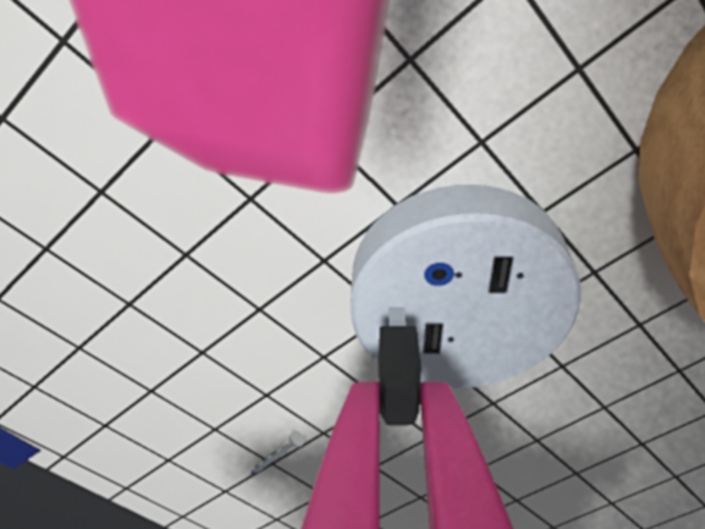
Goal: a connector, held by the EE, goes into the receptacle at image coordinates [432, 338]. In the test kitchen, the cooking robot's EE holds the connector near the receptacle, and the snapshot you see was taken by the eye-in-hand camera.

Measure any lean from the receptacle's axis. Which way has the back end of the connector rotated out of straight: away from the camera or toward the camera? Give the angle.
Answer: Toward the camera, 8°
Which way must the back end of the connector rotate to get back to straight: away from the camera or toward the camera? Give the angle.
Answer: Away from the camera, 8°
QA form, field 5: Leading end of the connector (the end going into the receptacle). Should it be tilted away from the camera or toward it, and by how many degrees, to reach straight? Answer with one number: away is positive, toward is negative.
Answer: -8°
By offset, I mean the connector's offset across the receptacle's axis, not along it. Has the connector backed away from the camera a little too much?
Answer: No
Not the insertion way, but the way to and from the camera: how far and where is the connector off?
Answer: 7.7 mm too close to the camera
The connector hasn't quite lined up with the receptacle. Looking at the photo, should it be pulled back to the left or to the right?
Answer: It should be pulled back to the right.
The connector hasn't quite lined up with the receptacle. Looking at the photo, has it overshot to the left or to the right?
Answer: It has overshot to the left.
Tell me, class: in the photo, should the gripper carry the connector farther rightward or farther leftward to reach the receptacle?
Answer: It should carry it farther rightward.
